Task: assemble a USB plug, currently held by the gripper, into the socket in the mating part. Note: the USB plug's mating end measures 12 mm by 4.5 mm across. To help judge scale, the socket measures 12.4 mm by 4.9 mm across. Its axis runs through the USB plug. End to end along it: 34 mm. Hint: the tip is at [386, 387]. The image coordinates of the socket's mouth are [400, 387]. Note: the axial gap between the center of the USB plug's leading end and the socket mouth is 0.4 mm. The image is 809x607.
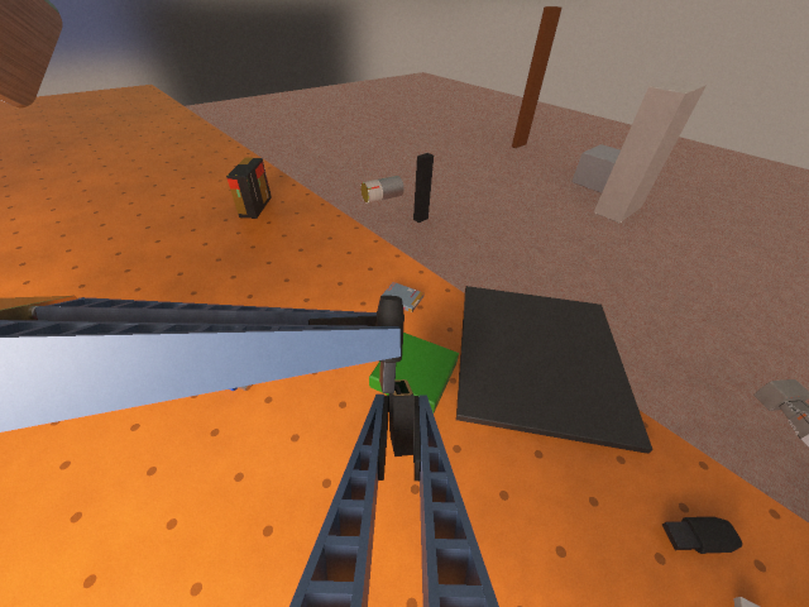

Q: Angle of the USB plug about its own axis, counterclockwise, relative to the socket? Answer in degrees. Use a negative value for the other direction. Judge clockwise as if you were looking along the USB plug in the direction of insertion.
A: 0
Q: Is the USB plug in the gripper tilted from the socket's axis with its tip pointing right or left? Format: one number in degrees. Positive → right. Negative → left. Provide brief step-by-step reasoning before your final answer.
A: Tip at [386, 387]
30 mm back along its center line: [390, 309]
If it were straight, that would be at [384, 309]
The difference has a component of 5.8 px right
At about 2.73 px/mm, that's 5.8 / 2.73 = 2.1 mm
Its back end leans asin(2.1 / 30) = 4° that way, so its tip points left
Answer: -4
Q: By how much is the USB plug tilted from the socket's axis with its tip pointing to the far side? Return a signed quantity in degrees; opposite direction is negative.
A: -1
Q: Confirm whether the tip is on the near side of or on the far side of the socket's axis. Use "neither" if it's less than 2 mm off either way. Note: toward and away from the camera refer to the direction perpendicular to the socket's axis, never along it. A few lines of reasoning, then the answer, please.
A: Tip at [386, 387], socket at [400, 387]
Gap along the axis ≈ 0.4 mm
Pushed straight in, it lands at [386, 388]
Its miss has a component of 0.3 px to the near side
Scale that way ≈ 1.06 px/mm
Offset = 0.3 / 1.06 = 0.3 mm
Answer: neither
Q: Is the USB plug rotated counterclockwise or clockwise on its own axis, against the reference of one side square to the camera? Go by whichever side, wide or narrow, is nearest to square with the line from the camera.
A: Counterclockwise
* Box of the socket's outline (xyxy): [392, 380, 409, 394]
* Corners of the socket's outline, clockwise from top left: [392, 381], [404, 380], [409, 393], [396, 394]
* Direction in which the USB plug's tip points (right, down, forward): [-0.05, 0.99, 0.14]
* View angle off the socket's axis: 67 degrees
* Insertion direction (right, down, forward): [0.02, 0.99, 0.17]
